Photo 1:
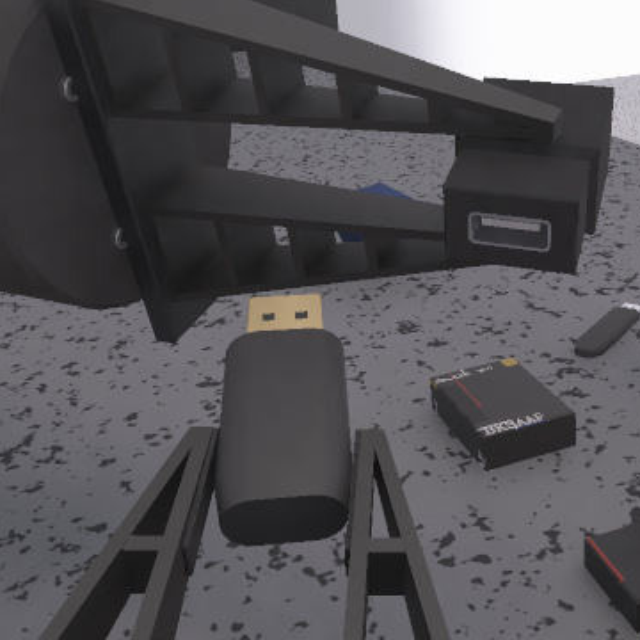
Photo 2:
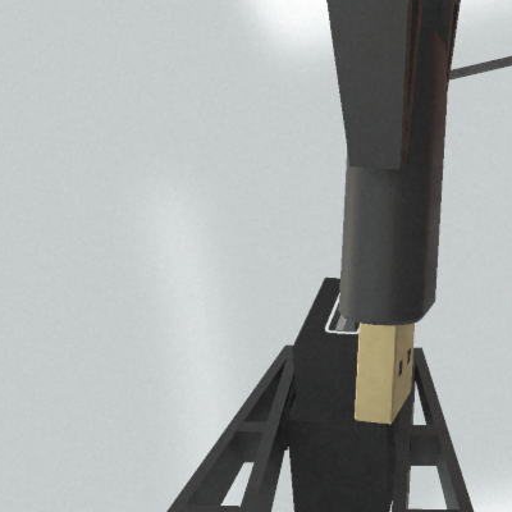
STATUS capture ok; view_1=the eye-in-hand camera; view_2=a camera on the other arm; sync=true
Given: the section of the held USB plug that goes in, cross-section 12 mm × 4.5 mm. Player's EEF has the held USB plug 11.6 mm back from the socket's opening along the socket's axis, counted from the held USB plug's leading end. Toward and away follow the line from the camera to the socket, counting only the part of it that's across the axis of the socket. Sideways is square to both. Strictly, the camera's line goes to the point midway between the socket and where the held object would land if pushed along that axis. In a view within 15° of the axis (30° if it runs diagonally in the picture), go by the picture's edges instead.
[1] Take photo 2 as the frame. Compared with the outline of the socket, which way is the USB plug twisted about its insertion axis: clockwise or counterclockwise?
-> It's twisted clockwise.
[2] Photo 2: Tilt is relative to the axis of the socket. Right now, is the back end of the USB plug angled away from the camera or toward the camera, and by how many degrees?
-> Away from the camera, 22 degrees
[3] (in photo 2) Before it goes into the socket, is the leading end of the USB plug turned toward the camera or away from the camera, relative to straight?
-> toward
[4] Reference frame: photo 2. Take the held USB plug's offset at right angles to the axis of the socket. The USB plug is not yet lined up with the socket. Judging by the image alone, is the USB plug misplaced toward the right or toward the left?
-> Toward the right
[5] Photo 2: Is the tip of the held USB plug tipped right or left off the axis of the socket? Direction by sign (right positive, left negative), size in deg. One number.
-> -4
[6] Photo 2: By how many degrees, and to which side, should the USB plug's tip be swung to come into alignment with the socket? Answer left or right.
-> 4 degrees, right
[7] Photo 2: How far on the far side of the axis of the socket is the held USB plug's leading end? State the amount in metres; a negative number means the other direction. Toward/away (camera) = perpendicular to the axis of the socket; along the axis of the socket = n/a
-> -0.0378
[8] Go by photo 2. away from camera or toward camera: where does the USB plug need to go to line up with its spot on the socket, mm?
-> away from camera, 37.8 mm
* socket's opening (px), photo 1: [509, 231]
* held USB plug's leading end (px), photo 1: [285, 305]
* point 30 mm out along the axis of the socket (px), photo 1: [467, 352]
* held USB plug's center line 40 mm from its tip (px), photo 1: [284, 490]
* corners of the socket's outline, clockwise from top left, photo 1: [471, 214], [548, 223], [547, 249], [471, 240]
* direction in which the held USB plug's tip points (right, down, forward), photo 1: [-0.14, -0.53, 0.83]
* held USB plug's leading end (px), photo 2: [384, 405]
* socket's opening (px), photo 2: [349, 310]
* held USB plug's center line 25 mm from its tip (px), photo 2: [395, 203]
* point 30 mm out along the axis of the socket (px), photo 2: [345, 155]
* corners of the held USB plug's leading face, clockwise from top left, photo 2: [378, 388], [411, 391], [392, 425], [353, 421]
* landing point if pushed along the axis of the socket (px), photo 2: [384, 473]
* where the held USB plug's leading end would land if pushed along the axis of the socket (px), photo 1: [310, 265]
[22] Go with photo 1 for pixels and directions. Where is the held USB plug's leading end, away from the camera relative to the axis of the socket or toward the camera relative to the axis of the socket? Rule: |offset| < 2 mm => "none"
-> away
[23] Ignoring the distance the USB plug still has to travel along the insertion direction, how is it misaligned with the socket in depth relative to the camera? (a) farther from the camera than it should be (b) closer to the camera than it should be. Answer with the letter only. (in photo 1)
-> a
